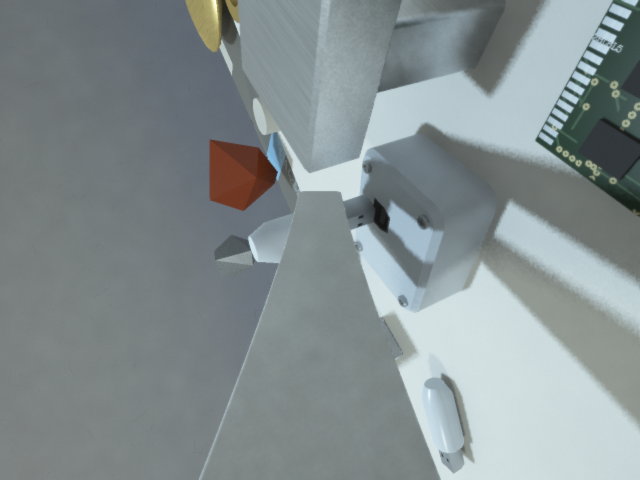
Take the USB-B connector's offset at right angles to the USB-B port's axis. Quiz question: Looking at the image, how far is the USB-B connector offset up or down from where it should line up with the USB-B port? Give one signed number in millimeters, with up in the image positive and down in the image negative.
+3.8 mm
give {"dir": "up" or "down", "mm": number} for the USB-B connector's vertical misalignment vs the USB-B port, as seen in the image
{"dir": "up", "mm": 3.8}
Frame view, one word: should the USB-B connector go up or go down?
down
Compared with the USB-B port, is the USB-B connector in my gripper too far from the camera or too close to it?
It's too far from the camera.
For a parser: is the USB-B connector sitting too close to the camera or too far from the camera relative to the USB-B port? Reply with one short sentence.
It is too far from the camera.
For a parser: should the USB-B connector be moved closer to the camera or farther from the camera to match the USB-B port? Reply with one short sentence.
It should be moved closer to the camera.
